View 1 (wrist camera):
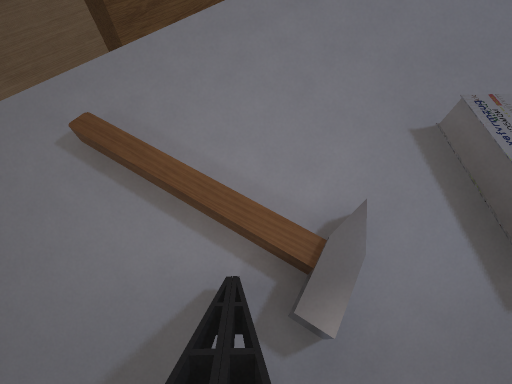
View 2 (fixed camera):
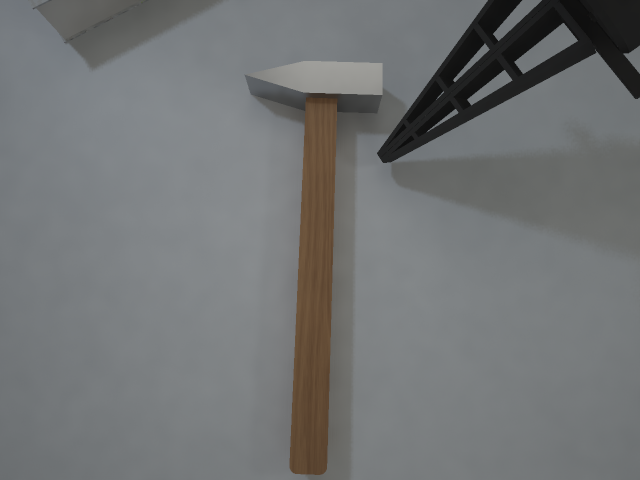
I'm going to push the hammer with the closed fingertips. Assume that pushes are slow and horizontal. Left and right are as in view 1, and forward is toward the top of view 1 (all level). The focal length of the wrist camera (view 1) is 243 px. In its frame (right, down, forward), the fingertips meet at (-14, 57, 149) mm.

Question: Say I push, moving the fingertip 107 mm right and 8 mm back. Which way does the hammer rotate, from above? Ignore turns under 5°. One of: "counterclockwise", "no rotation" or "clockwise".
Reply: counterclockwise

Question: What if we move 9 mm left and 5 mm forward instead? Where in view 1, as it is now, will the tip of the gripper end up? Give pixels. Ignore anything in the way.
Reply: (219, 276)
